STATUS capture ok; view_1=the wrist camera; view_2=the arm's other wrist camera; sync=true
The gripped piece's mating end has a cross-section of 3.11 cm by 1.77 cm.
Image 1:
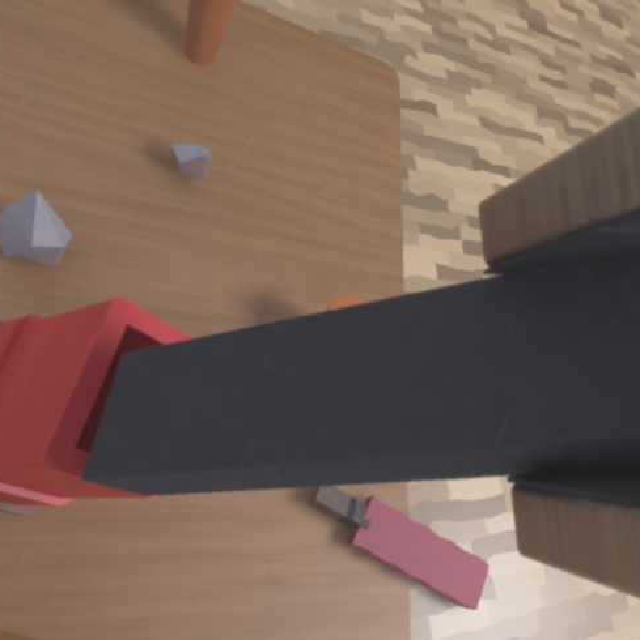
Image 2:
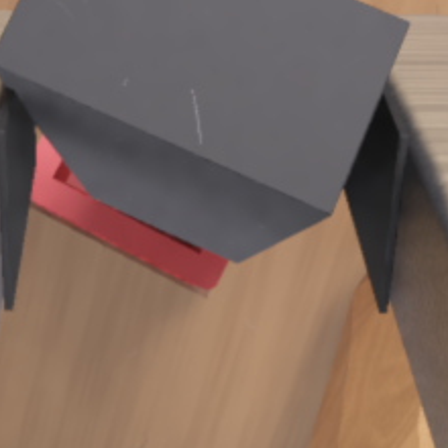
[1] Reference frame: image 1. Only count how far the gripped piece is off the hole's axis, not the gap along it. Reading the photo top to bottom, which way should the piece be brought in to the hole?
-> Toward the top

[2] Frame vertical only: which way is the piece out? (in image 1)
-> Toward the bottom

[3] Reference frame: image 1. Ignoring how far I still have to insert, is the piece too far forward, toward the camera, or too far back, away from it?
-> It's too far forward.

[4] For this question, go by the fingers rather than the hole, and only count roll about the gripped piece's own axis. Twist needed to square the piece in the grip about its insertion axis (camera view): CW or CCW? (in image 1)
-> CCW

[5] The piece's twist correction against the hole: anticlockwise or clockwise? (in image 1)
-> The twist correction is clockwise.

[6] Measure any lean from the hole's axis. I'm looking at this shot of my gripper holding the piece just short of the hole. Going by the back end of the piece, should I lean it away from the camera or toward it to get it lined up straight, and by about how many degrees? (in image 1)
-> Toward the camera, 4°
